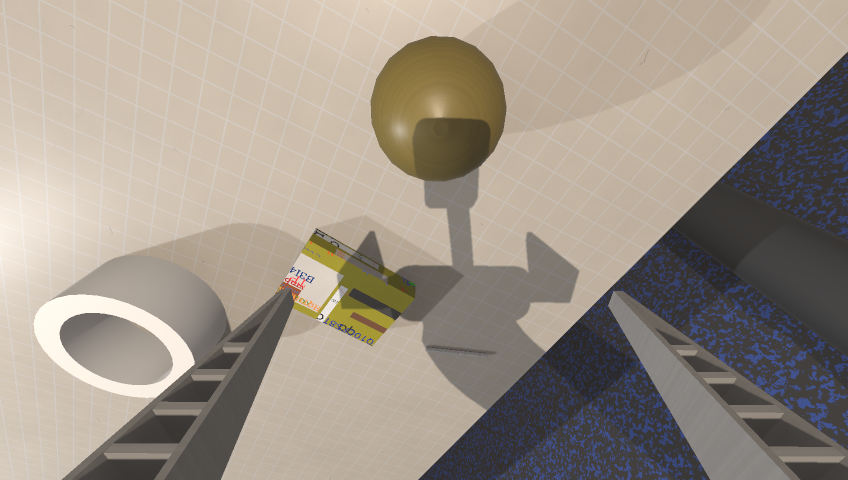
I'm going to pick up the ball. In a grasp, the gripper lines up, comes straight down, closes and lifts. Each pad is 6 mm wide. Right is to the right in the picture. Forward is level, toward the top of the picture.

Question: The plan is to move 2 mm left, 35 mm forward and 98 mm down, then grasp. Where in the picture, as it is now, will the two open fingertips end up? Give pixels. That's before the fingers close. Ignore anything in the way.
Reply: [337, 126] and [536, 127]

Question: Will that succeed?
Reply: Yes.
